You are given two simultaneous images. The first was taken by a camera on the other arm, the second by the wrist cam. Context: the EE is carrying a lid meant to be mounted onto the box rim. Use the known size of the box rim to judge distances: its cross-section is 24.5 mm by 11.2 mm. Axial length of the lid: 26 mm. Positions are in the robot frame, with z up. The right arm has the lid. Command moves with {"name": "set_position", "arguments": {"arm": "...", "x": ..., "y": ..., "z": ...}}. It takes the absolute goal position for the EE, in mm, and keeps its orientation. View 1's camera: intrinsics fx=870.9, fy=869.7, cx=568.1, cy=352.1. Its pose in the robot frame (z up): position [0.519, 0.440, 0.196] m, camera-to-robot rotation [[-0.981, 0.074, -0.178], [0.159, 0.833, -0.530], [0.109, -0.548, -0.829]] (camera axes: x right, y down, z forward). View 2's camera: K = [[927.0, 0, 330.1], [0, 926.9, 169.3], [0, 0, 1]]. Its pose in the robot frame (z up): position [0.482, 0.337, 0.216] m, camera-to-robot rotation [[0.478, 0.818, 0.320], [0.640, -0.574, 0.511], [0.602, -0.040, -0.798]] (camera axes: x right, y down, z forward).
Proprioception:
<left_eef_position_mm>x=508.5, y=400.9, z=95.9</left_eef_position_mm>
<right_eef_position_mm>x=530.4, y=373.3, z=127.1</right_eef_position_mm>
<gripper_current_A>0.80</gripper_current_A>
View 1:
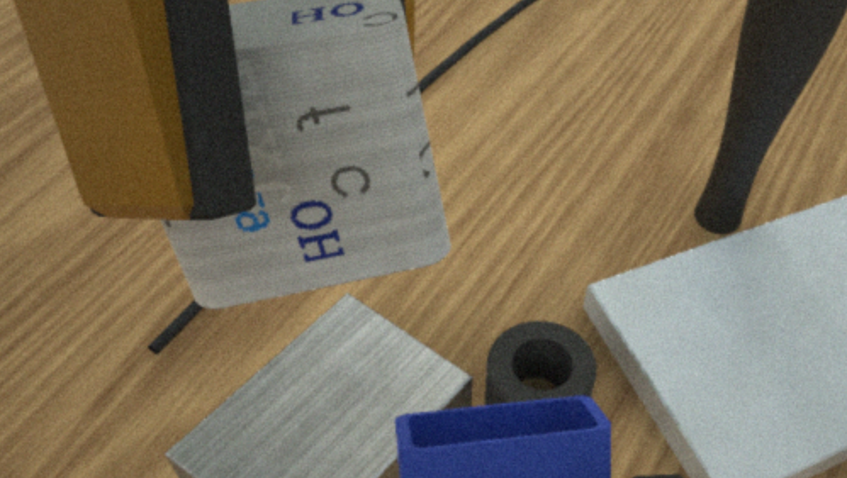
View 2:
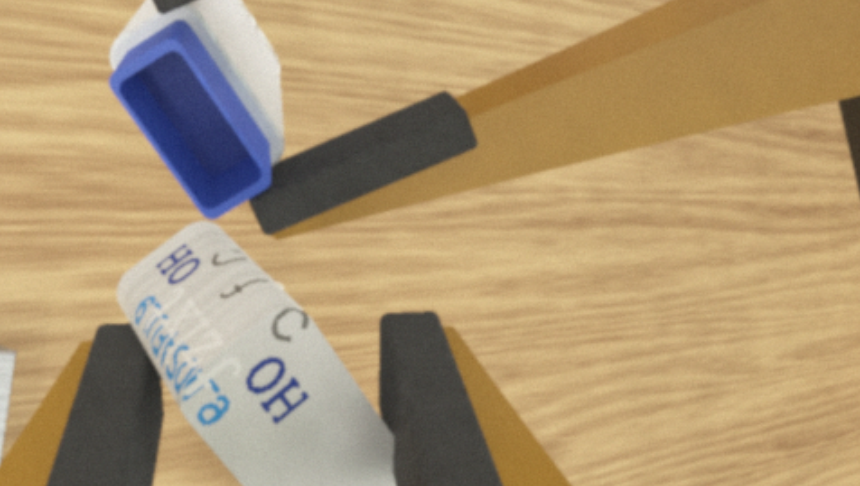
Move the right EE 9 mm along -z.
{"name": "set_position", "arguments": {"arm": "right", "x": 530.4, "y": 373.3, "z": 118.1}}
